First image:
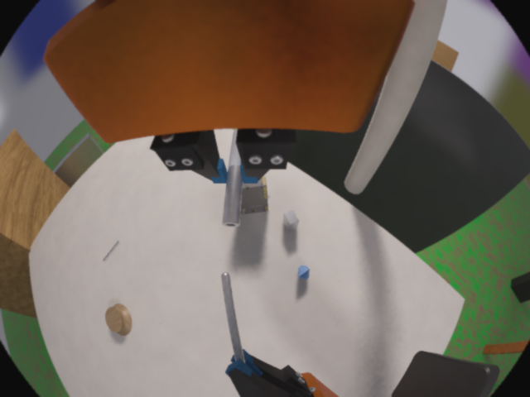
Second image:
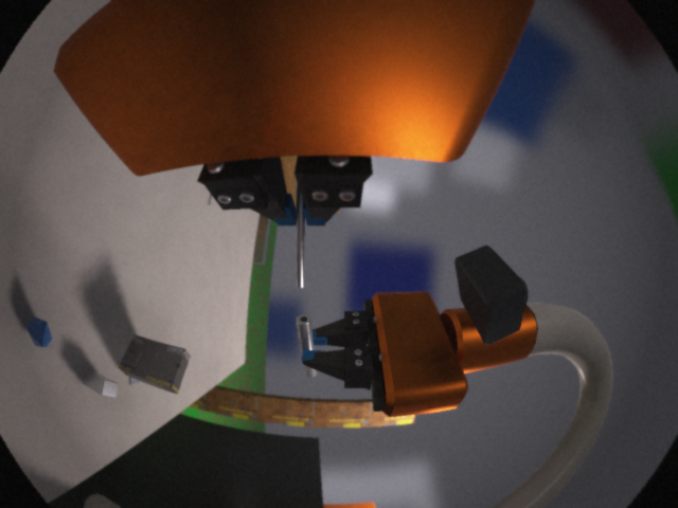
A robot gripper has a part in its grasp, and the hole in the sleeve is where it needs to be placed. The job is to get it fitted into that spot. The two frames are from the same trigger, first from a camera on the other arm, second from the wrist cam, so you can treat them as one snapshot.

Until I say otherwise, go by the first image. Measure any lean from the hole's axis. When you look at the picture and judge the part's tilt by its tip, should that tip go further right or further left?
The tip should go further right.
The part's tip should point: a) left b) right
b
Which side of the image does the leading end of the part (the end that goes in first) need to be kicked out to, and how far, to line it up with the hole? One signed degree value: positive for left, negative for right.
-9°
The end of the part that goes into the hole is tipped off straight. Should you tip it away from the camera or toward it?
toward
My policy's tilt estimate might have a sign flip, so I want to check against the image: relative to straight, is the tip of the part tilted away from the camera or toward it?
The tip is tilted away from the camera.
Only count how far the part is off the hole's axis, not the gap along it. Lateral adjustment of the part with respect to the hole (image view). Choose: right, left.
Right
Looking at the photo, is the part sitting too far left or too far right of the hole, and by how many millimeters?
Too far left, 2 mm
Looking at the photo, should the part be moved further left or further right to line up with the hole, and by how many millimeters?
Further right, 2 mm
